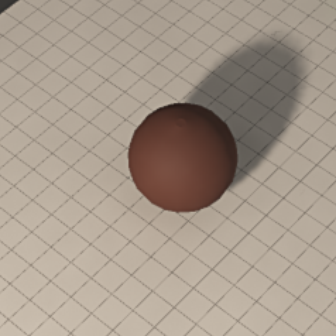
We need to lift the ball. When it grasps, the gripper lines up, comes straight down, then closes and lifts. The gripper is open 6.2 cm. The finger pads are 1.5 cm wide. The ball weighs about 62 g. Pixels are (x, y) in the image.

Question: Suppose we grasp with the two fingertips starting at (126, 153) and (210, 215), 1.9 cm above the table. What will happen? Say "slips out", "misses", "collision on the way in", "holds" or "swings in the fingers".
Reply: holds
